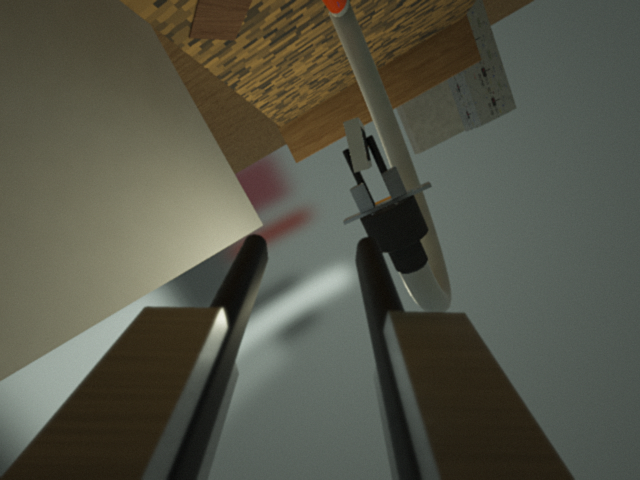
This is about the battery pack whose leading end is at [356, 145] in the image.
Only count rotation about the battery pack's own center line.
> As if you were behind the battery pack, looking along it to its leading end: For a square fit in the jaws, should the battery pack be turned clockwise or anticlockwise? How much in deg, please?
Clockwise, 12°
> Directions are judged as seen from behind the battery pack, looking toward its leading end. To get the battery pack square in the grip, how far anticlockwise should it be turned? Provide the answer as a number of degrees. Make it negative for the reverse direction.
-12
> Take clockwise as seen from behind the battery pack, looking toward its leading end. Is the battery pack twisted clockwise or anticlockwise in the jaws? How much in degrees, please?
Anticlockwise, 12°
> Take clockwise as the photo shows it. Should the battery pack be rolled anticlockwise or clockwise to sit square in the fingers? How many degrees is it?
Anticlockwise, 12°
